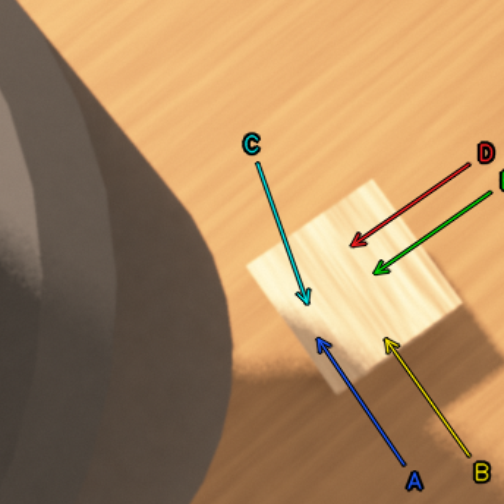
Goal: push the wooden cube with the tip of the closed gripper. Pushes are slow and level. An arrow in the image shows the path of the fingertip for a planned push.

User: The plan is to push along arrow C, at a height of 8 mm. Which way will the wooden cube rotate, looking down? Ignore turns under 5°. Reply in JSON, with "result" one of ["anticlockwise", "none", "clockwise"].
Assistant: {"result": "anticlockwise"}
